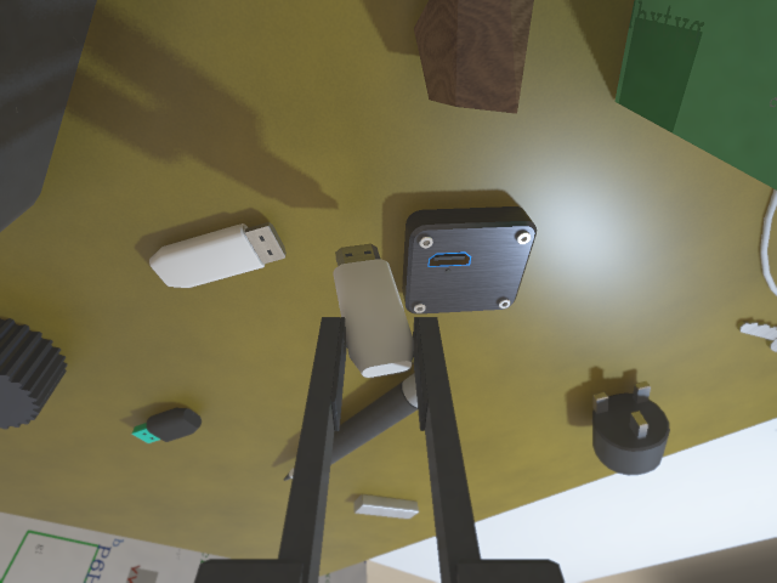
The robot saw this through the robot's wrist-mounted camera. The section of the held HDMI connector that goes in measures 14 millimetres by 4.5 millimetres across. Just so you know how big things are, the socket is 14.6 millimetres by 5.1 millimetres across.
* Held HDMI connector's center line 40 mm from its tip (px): [382, 350]
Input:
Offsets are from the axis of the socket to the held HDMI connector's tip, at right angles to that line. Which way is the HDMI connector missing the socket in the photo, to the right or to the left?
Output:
It's missing it to the left.
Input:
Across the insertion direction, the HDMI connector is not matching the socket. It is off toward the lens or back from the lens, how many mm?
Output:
Toward the lens, 15.4 mm.
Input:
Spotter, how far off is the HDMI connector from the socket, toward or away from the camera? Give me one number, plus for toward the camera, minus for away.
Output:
+15.4 mm
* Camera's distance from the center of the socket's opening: 14.2 cm
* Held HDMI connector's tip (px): [356, 250]
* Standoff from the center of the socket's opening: 3.4 mm
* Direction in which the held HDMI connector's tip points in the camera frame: [-0.21, -0.74, 0.64]
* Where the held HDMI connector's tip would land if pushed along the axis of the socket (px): [355, 244]
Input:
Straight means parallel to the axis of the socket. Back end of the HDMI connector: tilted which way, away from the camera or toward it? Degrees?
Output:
Away from the camera, 9°
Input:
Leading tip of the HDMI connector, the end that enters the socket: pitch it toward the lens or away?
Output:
Away
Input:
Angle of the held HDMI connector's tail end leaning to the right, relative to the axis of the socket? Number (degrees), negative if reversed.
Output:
6
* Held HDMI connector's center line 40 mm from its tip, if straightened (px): [361, 340]
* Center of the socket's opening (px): [449, 259]
